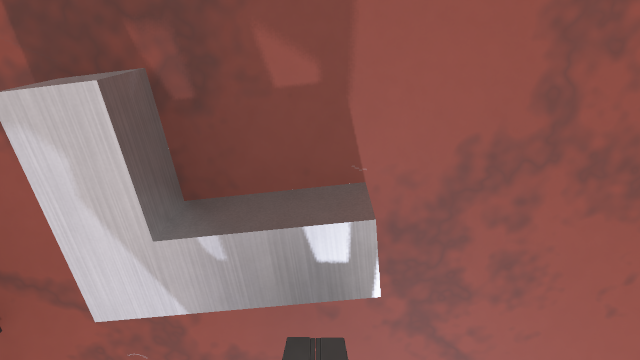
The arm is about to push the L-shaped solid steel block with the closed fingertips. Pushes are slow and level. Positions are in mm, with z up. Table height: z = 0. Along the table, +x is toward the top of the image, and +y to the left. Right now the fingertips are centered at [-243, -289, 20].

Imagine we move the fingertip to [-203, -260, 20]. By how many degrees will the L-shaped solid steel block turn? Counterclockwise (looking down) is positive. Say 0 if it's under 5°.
0

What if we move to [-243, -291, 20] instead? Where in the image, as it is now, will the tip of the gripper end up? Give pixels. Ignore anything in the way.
[319, 358]
